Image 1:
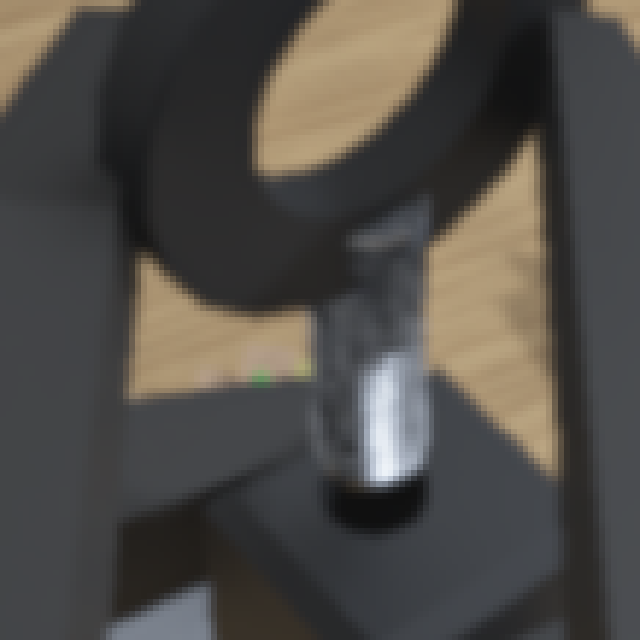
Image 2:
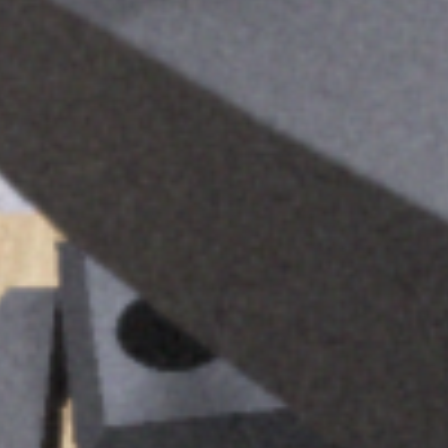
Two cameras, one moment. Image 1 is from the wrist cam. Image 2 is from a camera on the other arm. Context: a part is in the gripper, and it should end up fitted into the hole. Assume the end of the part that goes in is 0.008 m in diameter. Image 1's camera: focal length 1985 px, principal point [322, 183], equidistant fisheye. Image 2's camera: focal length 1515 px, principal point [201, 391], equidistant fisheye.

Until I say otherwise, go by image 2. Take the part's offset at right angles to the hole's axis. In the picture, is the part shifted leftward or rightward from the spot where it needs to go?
It's shifted rightward.
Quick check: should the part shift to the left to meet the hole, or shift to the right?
It should shift to the left.
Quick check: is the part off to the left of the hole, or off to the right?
It's off to the right.
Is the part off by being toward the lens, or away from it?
Toward the lens, 1.1 mm.
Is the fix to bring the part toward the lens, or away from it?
Away from the lens, 1.1 mm.
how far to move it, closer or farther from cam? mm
farther, 1.1 mm
